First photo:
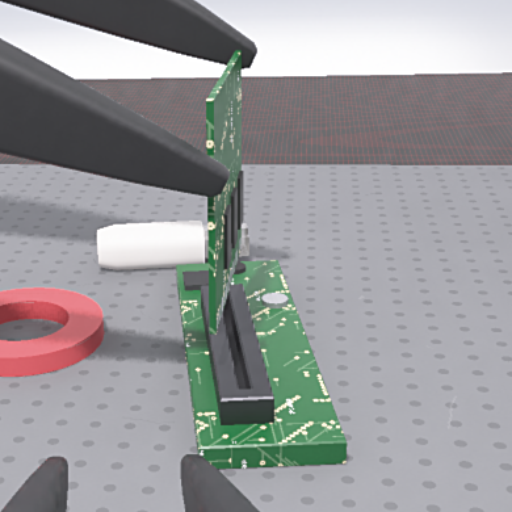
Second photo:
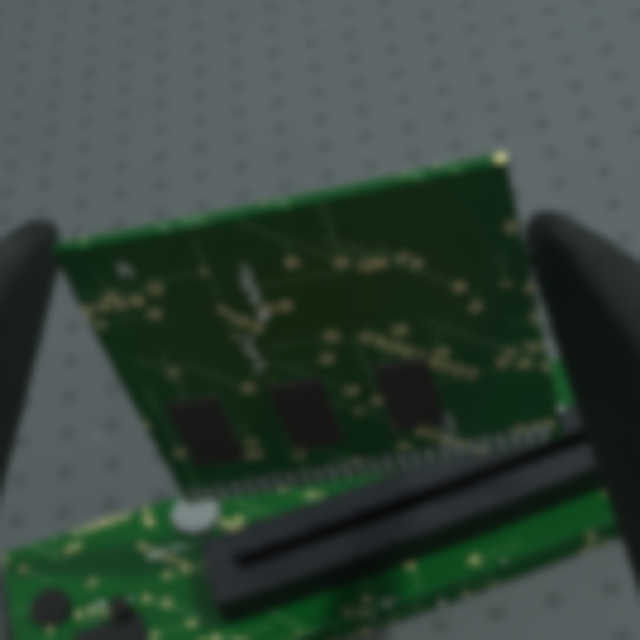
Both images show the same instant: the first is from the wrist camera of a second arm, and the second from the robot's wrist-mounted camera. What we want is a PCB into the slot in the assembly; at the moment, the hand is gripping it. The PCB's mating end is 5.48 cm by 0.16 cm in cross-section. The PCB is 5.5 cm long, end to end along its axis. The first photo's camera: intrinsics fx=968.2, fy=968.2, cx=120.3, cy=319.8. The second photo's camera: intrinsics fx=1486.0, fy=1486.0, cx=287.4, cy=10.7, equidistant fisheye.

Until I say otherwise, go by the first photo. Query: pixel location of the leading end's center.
(226, 287)
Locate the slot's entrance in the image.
(233, 334)
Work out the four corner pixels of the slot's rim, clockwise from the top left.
(218, 291), (228, 290), (251, 387), (239, 388)
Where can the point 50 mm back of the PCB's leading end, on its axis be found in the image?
(225, 93)
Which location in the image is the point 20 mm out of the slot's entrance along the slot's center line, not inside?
(232, 263)
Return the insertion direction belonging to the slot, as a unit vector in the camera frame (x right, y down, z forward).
[0.05, 0.90, 0.43]
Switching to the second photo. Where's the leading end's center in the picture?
(373, 470)
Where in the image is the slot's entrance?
(413, 498)
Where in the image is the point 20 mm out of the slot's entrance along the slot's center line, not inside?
(386, 420)
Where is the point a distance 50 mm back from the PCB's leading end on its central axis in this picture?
(283, 232)
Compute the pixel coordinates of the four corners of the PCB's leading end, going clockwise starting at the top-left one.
(192, 496), (558, 430), (559, 439), (192, 505)
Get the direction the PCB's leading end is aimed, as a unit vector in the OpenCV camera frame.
[0.25, 0.78, 0.58]
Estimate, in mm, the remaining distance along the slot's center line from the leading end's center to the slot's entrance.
11.6 mm
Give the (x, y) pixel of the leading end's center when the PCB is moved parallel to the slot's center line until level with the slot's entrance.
(389, 514)
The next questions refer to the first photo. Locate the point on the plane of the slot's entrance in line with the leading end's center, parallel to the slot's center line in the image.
(227, 327)
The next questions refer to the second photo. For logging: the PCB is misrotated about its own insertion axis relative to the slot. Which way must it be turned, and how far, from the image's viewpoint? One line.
counterclockwise 12 degrees
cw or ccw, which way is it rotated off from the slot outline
cw
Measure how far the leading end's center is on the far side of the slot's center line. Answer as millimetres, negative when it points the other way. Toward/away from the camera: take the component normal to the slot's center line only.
-1.2
